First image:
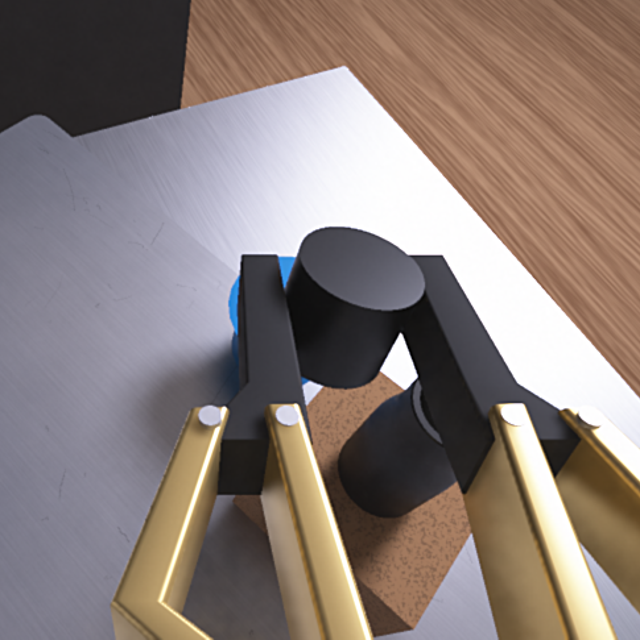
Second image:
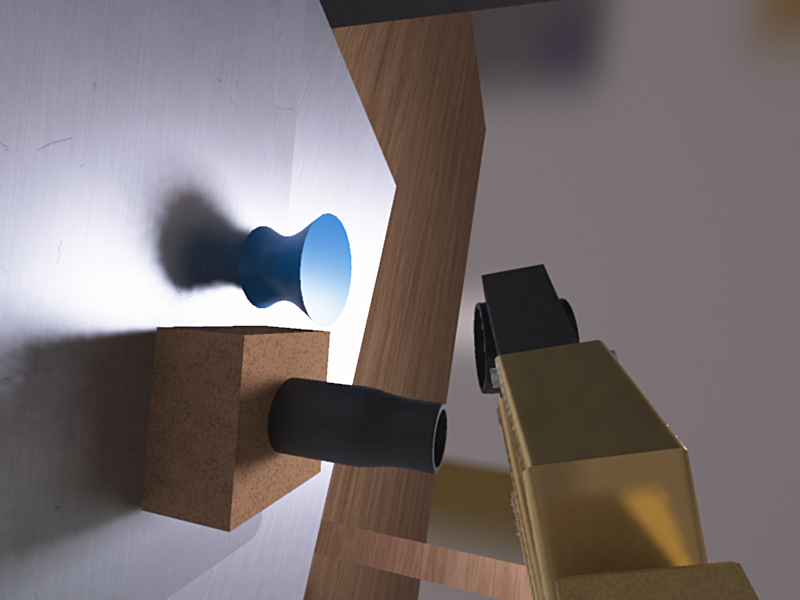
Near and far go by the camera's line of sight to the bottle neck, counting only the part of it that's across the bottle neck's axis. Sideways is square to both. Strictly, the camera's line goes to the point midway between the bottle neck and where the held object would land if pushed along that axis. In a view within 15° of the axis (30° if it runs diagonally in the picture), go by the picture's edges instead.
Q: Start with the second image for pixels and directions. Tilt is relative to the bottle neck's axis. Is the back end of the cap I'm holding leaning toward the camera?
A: No.

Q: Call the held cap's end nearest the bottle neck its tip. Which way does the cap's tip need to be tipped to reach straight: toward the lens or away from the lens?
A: Away from the lens, by 13.8°.

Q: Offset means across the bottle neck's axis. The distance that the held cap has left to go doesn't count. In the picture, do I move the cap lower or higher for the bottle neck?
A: Move it lower in the picture.

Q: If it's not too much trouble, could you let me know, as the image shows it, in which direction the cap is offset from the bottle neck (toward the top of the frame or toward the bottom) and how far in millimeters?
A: Toward the top of the frame, 34.3 mm

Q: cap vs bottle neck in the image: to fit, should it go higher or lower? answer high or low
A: low

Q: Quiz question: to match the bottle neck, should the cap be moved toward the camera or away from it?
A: Away from it

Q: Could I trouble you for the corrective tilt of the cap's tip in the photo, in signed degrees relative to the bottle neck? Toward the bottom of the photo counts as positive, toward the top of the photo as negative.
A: -9.5°
